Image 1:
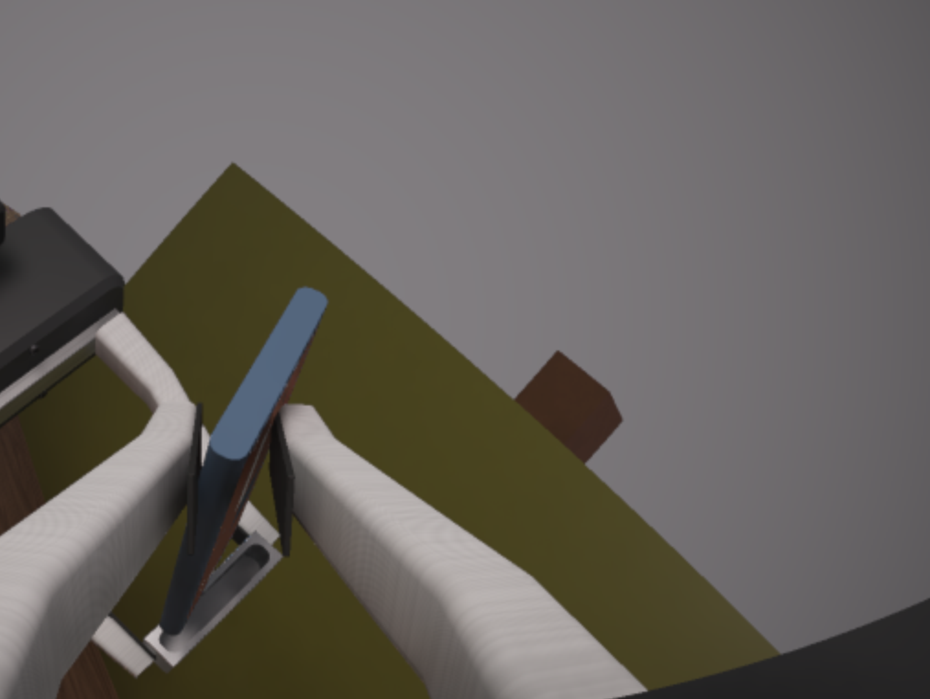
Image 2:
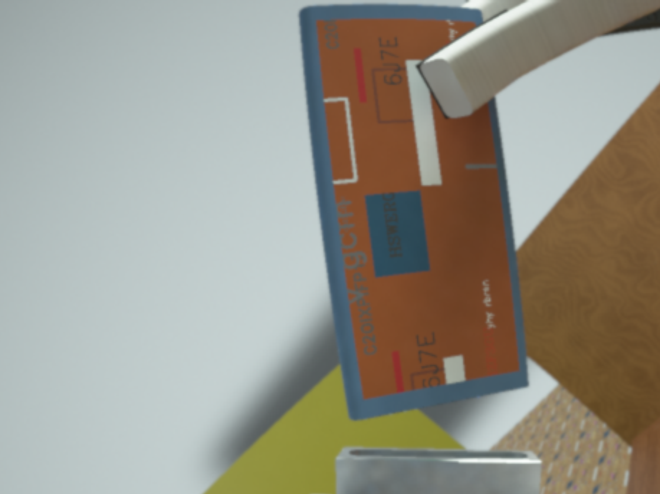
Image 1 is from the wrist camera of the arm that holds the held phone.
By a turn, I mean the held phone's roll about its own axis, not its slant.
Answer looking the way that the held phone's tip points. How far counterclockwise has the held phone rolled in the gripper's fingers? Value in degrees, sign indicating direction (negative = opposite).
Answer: -24

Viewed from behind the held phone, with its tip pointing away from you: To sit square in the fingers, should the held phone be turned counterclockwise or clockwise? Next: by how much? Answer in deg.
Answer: 24° counterclockwise

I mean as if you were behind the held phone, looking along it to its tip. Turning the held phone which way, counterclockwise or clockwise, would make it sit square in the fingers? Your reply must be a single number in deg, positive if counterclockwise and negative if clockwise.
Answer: 24

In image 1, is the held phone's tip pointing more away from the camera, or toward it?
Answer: away
